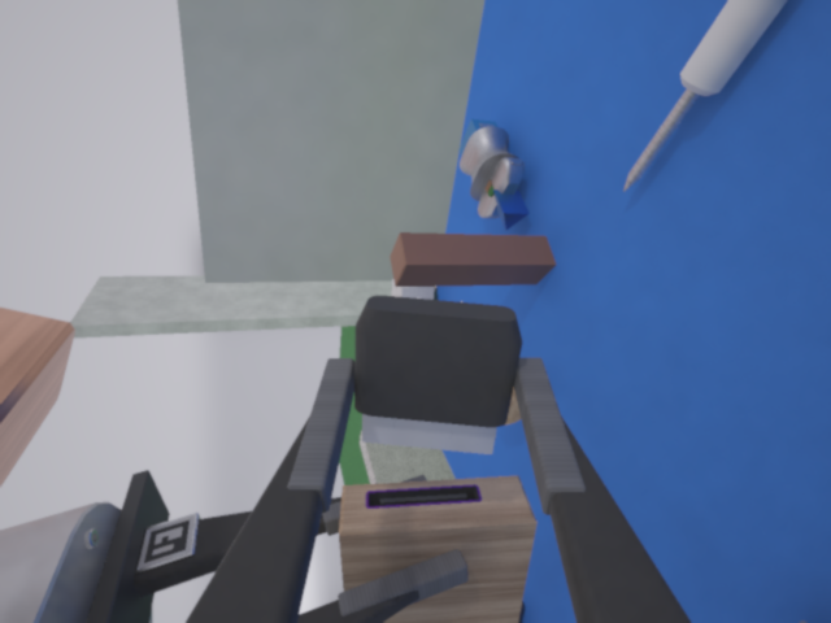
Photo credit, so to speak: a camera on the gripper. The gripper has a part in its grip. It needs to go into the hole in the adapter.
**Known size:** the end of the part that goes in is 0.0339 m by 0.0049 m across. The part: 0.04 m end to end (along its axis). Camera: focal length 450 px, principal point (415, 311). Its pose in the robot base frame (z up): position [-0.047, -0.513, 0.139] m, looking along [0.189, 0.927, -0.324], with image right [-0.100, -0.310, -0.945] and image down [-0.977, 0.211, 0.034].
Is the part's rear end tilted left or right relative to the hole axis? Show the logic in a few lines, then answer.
Leading end at (427, 442)
30 mm back along its center line: (437, 344)
If it were straight, that would be at (430, 343)
The difference has a component of 6.7 px right
At about 4.27 px/mm, that's 6.7 / 4.27 = 1.6 mm
Its rear end leans asin(1.6 / 30) = 3° that way, so its leading end points left
Answer: Right

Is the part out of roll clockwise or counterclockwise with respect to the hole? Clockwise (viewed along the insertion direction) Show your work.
Across its leading end, its midline runs from (363, 436) to (491, 448)
Matched to the hole, that would run from (362, 443) to (489, 441)
So it's rolled about 9° clockwise
Answer: Clockwise

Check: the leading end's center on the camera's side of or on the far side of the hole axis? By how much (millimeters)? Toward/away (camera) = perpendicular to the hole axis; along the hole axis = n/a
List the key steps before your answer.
Leading end at (427, 442), hole at (423, 496)
Gap along the axis ≈ 30.0 mm
Pushed straight in, it lands at (424, 521)
Its miss has a component of 25.3 px towards the camera
Scale that way ≈ 2.74 px/mm
Offset = 25.3 / 2.74 = 9.2 mm
Answer: Camera's side, 9.2 mm

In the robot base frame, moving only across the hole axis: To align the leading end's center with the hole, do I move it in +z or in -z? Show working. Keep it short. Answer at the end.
Move right ≈ -0.4 mm, along [-0.14, -0.33, -0.93]
Move away from the camera ≈ 9.2 mm, along [0.59, 0.73, -0.35]
z: -0.4 × -0.93 + 9.2 × -0.35 = -2.8 mm
Answer: -z

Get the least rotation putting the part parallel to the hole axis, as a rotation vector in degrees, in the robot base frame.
[-2, -2, 2]

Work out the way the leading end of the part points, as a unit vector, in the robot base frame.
[-0.78, 0.62, -0.05]

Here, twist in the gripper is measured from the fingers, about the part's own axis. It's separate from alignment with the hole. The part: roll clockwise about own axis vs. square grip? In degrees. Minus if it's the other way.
+2
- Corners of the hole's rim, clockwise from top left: (368, 492), (476, 486), (480, 500), (368, 507)
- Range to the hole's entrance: 15.1 cm
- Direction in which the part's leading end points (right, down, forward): [-0.07, 0.89, 0.44]
